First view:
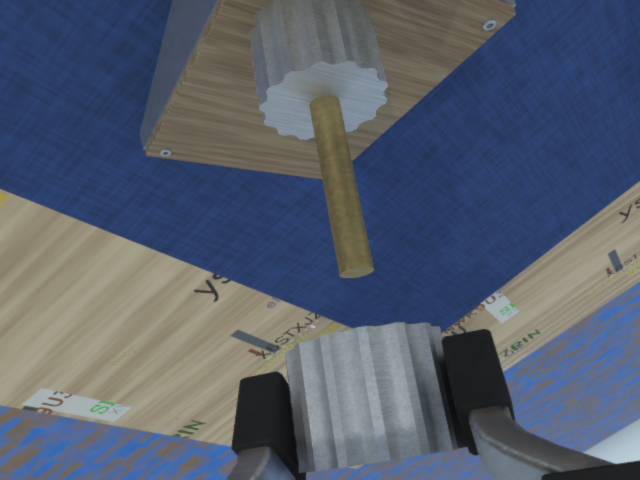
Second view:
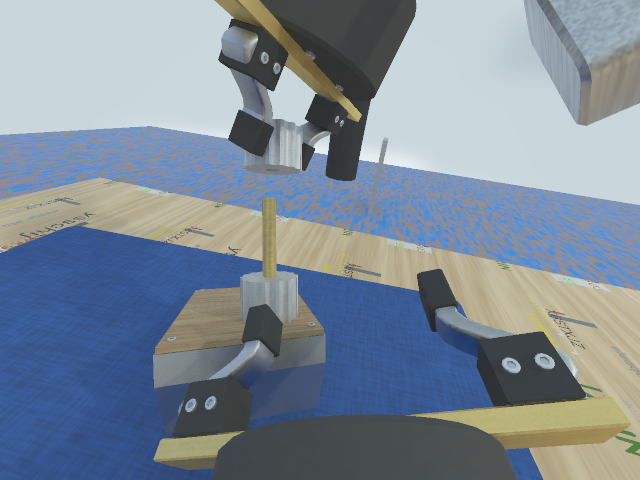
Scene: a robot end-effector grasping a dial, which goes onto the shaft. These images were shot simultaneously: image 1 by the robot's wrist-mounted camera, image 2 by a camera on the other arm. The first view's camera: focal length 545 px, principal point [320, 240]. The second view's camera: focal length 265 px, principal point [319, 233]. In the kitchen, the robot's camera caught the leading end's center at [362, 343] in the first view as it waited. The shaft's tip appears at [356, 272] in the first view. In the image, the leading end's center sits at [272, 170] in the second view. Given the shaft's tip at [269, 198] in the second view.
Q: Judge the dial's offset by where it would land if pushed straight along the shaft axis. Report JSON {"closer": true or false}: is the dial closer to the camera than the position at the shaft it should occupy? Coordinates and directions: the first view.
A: {"closer": true}
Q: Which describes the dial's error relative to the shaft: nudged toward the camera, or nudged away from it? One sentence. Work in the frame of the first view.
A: It's nudged toward the camera.
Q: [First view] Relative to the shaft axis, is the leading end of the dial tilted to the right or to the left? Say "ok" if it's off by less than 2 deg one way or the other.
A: ok
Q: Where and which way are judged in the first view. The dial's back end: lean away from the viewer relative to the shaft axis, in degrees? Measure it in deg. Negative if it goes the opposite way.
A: -1
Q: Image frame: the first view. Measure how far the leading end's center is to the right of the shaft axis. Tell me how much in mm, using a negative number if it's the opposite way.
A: -1.7
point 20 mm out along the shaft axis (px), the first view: [373, 359]
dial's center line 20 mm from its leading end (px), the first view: [379, 440]
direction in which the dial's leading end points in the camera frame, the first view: [-0.14, -0.92, 0.37]
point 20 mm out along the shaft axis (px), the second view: [268, 163]
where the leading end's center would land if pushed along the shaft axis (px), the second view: [273, 198]
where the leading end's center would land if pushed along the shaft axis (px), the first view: [349, 272]
